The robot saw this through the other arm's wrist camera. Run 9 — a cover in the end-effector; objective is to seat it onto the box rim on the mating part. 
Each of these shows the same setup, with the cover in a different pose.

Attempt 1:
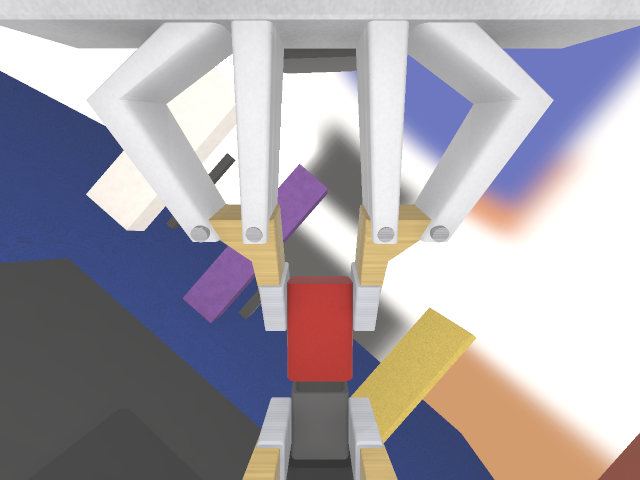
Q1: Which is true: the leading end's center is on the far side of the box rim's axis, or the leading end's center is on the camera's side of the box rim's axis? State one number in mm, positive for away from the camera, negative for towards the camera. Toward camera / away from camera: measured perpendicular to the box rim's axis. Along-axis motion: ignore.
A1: 0.0

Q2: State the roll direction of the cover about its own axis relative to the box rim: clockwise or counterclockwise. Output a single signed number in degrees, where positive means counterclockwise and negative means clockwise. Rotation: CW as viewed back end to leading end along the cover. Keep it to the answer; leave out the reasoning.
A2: 0

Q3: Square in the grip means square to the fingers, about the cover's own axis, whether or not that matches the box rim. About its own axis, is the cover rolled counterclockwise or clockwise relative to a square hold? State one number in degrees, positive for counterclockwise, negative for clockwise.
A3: 0

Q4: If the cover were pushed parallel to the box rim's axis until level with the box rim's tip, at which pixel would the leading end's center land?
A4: [320, 381]

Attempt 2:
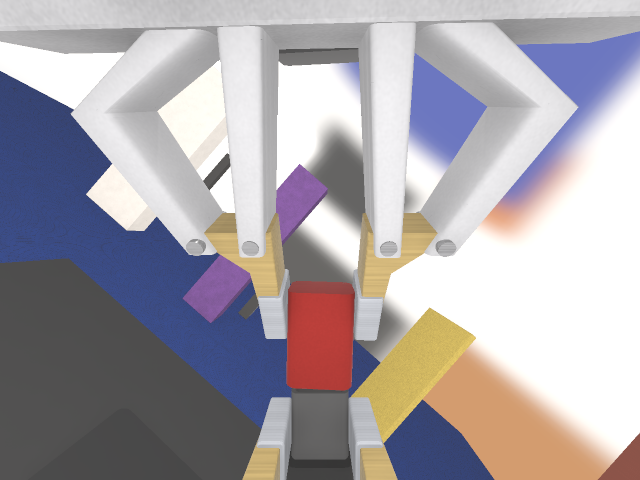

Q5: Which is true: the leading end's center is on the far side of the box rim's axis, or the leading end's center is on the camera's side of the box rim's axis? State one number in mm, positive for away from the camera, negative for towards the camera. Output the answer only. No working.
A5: 0.0

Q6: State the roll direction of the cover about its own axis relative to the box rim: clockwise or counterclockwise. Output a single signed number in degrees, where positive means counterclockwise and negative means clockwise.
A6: -2

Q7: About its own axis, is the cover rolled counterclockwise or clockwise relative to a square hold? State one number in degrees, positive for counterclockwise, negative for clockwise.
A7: 0

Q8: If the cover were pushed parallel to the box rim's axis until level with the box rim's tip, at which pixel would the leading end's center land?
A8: [319, 381]
